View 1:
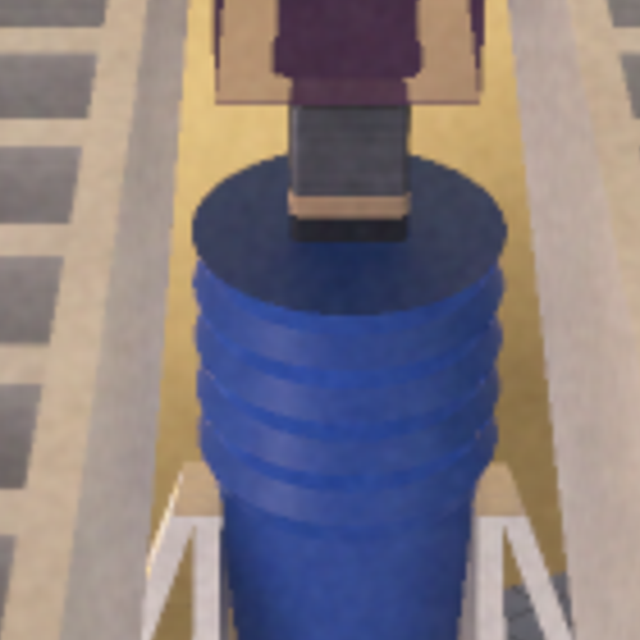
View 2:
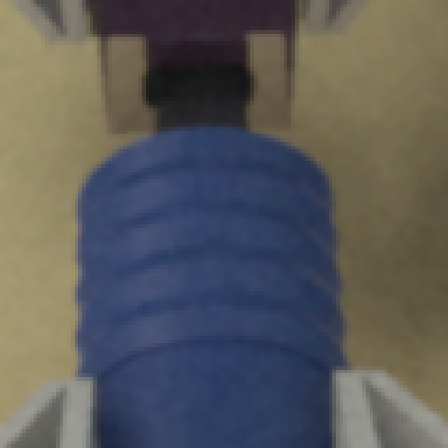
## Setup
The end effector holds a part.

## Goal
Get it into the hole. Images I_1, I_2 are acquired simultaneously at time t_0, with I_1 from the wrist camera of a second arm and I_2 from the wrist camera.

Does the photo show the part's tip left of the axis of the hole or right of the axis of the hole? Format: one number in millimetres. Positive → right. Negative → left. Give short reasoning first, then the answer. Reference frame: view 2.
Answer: Tip at (201, 117), hole at (198, 87)
Gap along the axis ≈ 3.0 mm
Pushed straight in, it lands at (200, 88)
Its miss has a component of 2.3 px right
Scale that way ≈ 11.86 px/mm
Offset = 2.3 / 11.86 = 0.2 mm
Answer: +0.2
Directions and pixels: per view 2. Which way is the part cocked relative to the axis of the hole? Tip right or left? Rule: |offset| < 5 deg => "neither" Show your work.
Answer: Tip at (201, 117)
30 mm back along its center line: (214, 420)
If it were straight, that would be at (213, 434)
The difference has a component of 0.9 px right
At about 13.29 px/mm, that's 0.9 / 13.29 = 0.1 mm
Its rear end leans asin(0.1 / 30) = 0° that way
Answer: neither
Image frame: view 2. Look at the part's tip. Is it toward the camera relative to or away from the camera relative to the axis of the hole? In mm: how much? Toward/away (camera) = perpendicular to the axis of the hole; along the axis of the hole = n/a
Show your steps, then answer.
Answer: View 2: tip at (201, 117), hole at (198, 87)
View 1: tip at (349, 91), hole at (346, 54)
Let g be the gap along the axis, d the offset away from view 2's camera, and s the offset to the right in view 2
s ≈ 0.2 mm
In view 2 it looks 2.4 mm out along the axis: 0.77 g + 0.64 d = 2.4
In view 1 it looks 2.4 mm out along the axis: 0.84 g - 0.55 d = 2.4
Solving: g = 3.0 mm, d = 0.2 mm
Answer: Away, 0.2 mm
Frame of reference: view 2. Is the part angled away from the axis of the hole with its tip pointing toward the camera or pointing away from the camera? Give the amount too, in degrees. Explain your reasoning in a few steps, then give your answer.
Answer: Tip at (201, 117)
30 mm back along its center line: (214, 420)
If it were straight, that would be at (213, 434)
The difference has a component of 13.6 px toward the camera
At about 6.28 px/mm, that's 13.6 / 6.28 = 2.2 mm
Its rear end leans asin(2.2 / 30) = 4° that way, so its tip points away from the camera
Answer: Away, 4 deg
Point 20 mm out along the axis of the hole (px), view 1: (344, 300)
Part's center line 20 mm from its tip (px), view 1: (348, 346)
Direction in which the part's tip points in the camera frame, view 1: [0.00, -0.91, -0.42]
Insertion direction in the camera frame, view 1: [0.00, -0.88, -0.48]
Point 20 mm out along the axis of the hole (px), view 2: (205, 288)
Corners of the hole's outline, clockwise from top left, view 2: (144, 69), (251, 66), (250, 105), (146, 109)
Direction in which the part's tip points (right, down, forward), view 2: [-0.03, -0.87, 0.48]
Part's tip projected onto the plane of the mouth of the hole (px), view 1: (349, 53)
